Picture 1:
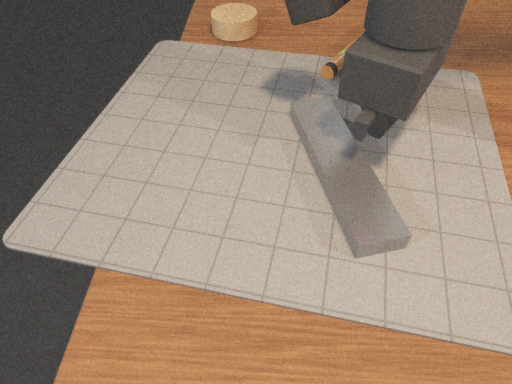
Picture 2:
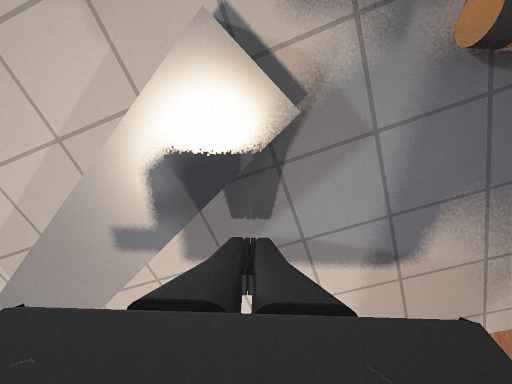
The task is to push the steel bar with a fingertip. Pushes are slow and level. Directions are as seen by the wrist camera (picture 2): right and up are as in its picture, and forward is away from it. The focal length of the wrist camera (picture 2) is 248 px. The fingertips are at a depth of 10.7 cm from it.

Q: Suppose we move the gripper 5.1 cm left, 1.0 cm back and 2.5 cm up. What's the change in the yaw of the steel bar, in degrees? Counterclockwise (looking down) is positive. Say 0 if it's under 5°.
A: 23

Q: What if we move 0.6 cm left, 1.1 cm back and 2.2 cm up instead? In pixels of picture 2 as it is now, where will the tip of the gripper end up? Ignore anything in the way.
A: [235, 195]

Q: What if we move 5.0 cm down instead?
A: [250, 362]
